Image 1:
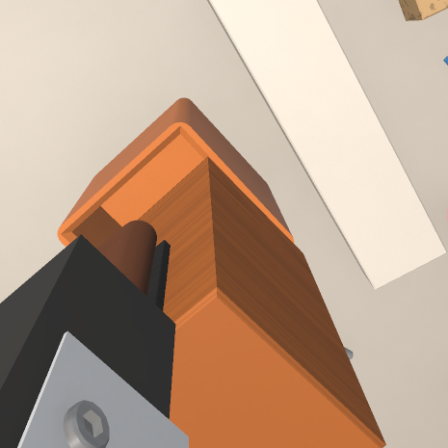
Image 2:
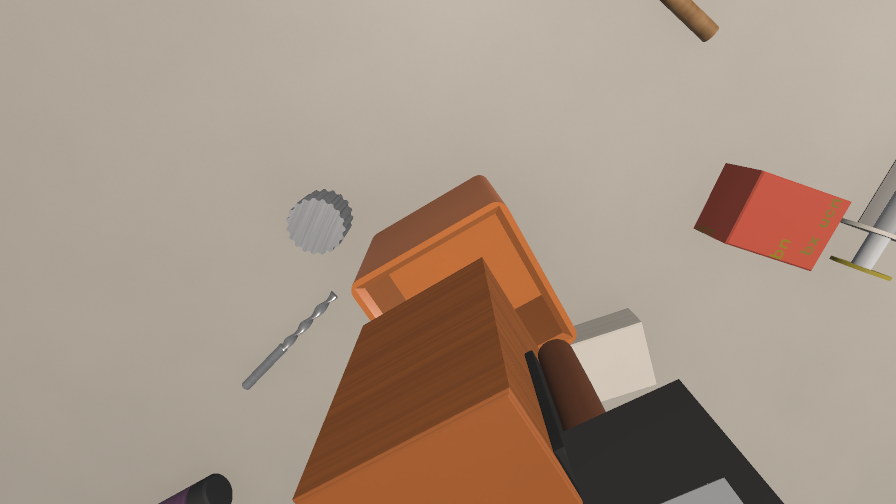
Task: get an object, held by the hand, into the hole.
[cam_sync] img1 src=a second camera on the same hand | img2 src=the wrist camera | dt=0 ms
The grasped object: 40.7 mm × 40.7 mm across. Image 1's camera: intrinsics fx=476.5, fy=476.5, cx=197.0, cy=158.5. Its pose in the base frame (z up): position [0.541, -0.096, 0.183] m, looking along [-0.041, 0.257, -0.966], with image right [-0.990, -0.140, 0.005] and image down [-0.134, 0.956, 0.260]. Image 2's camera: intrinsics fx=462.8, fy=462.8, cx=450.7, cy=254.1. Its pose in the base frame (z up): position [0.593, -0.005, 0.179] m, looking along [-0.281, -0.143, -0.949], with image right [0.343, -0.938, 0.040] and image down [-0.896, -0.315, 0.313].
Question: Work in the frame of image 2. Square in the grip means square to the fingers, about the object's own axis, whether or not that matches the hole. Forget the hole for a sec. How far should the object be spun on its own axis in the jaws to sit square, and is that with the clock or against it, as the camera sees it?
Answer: 2 degrees with the clock
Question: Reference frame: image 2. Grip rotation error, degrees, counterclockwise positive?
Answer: +2°
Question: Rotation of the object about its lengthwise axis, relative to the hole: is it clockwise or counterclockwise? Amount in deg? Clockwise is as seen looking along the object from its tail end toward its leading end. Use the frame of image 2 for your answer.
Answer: Counterclockwise, 1 degree
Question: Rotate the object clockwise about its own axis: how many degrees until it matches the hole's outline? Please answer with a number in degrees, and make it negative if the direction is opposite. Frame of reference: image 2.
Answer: 1
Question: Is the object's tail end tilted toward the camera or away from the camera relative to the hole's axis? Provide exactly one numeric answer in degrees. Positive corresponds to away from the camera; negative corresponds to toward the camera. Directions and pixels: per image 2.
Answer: -1
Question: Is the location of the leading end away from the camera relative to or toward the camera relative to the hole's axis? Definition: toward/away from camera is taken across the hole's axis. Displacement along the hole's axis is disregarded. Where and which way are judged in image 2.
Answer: Away
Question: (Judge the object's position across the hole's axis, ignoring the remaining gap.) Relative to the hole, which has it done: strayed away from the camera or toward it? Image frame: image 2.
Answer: away
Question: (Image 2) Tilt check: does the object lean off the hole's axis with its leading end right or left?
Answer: Right
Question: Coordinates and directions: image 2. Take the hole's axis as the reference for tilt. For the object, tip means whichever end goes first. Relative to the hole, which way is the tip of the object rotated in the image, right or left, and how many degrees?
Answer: Right, 2 degrees
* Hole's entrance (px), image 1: (176, 238)
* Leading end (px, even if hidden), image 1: (204, 249)
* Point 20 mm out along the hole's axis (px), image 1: (173, 271)
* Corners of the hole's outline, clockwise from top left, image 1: (69, 234), (180, 135), (281, 243), (172, 331)
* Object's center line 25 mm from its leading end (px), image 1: (205, 299)
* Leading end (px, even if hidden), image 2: (457, 344)
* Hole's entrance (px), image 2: (466, 313)
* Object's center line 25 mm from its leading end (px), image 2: (459, 393)
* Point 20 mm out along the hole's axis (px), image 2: (472, 346)
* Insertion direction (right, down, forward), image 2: [-0.04, -0.31, 0.95]
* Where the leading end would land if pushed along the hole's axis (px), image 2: (456, 337)
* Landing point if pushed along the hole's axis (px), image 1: (204, 242)
